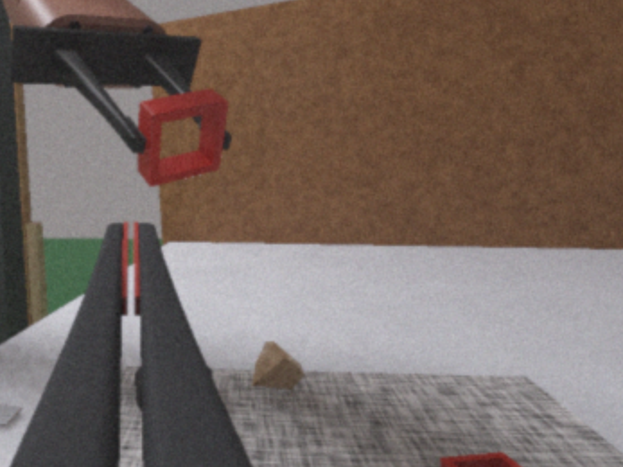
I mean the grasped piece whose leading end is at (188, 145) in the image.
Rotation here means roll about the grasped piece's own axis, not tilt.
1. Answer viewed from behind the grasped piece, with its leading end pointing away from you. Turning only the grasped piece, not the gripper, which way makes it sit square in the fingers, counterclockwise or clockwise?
Counterclockwise
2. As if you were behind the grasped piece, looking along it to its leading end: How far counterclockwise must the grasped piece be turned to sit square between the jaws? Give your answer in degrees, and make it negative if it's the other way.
10
